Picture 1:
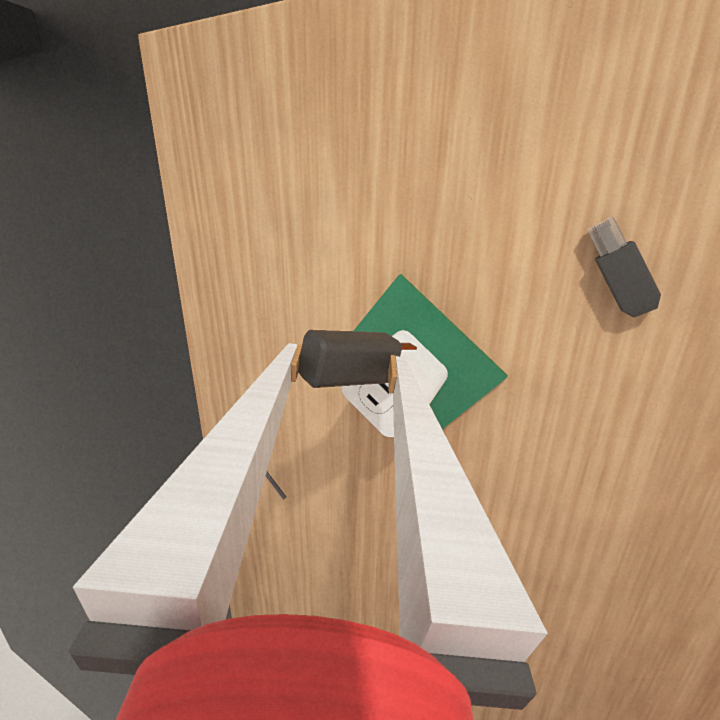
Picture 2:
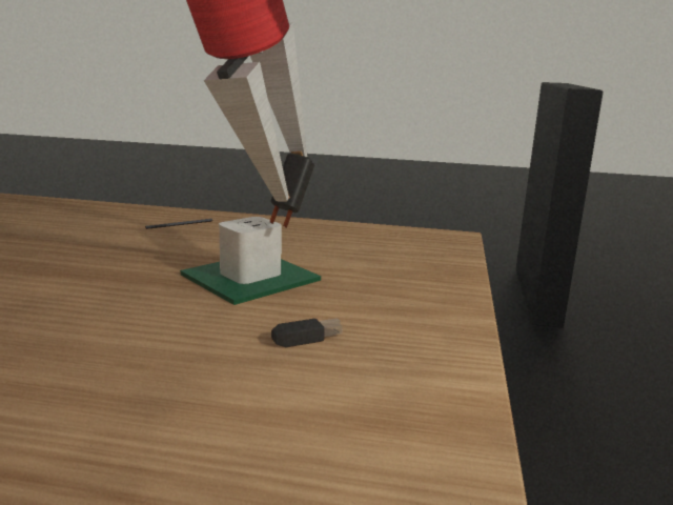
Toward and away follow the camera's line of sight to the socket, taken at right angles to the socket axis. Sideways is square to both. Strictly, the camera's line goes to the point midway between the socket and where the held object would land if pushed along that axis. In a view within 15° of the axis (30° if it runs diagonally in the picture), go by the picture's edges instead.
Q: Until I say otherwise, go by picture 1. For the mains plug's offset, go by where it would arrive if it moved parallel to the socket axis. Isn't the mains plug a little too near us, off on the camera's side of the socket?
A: Yes

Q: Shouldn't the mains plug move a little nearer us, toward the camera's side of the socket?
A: No

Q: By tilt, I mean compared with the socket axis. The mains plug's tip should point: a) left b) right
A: a

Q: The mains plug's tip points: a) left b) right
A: b

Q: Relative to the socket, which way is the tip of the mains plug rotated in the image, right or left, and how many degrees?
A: Right, 30 degrees

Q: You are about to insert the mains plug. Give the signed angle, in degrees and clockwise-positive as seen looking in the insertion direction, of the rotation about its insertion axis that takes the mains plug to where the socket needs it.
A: +29°
